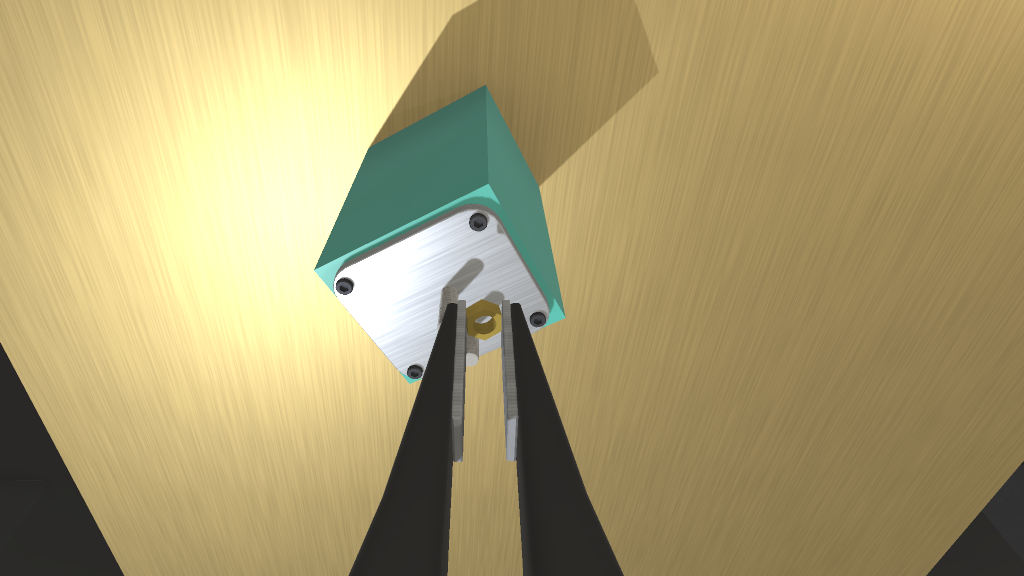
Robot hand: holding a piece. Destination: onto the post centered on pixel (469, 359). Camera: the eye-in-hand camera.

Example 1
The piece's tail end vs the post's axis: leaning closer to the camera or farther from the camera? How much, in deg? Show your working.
Leading end at (482, 314)
10 mm back along its center line: (487, 336)
If it were straight, that would be at (482, 336)
The difference has a component of 0.1 px farther from the camera
At about 2.89 px/mm, that's 0.1 / 2.89 = 0.0 mm
Its tail end leans asin(0.0 / 10) = 0° that way
Answer: 0°
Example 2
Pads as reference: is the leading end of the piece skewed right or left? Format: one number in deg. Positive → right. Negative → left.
-8
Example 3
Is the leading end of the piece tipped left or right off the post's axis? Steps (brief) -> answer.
Leading end at (482, 314)
10 mm back along its center line: (487, 336)
If it were straight, that would be at (482, 336)
The difference has a component of 5.4 px right
At about 3.69 px/mm, that's 5.4 / 3.69 = 1.5 mm
Its tail end leans asin(1.5 / 10) = 9° that way, so its leading end points left
Answer: Left
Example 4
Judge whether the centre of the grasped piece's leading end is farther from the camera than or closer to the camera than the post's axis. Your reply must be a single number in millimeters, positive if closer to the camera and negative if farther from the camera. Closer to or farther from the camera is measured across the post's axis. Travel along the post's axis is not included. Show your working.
Leading end at (482, 314), post at (469, 359)
Gap along the axis ≈ 7.7 mm
Pushed straight on, it lands at (482, 298)
Its miss has a component of 61.2 px closer to the camera
Scale that way ≈ 2.57 px/mm
Offset = 61.2 / 2.57 = 23.8 mm
Answer: 23.8
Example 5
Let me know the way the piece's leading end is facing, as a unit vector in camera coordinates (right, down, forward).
[-0.19, -0.56, 0.81]
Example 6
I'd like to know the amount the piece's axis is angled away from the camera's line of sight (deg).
38°
